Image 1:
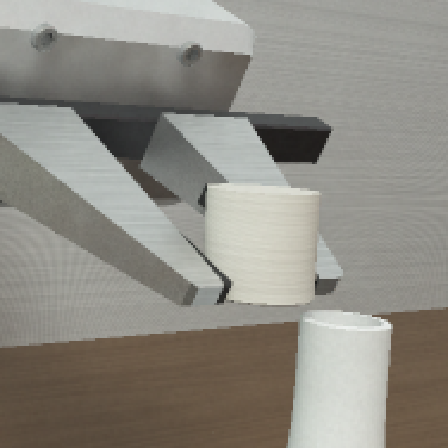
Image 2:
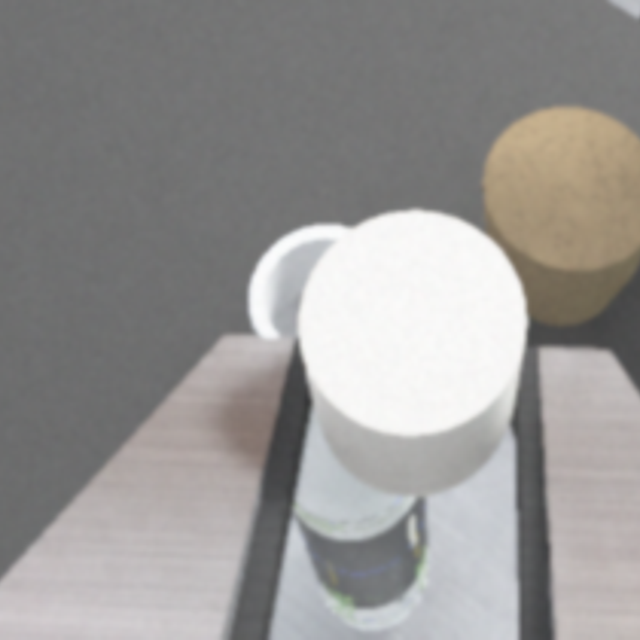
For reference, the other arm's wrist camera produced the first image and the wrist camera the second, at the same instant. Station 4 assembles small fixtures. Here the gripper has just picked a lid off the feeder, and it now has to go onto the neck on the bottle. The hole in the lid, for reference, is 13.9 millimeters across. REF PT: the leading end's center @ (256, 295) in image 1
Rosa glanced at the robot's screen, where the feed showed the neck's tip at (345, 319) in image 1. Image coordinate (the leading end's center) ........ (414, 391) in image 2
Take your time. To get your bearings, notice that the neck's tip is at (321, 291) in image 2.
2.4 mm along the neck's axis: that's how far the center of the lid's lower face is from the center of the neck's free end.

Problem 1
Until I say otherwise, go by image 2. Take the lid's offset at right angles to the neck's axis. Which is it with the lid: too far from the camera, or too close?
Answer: Too close to the camera, 11.4 mm.
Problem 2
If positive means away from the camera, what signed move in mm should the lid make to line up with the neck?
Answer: +11.4 mm
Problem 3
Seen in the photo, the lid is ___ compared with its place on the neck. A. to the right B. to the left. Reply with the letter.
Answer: A
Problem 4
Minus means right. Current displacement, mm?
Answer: -7.1 mm
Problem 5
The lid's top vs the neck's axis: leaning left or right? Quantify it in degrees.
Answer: 1 degree right
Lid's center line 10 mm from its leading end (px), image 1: (260, 231)
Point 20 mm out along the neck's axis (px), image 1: (355, 188)
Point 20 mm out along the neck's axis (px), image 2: (301, 189)
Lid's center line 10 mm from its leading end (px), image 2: (413, 347)
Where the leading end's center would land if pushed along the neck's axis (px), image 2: (415, 400)
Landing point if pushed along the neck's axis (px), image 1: (255, 311)
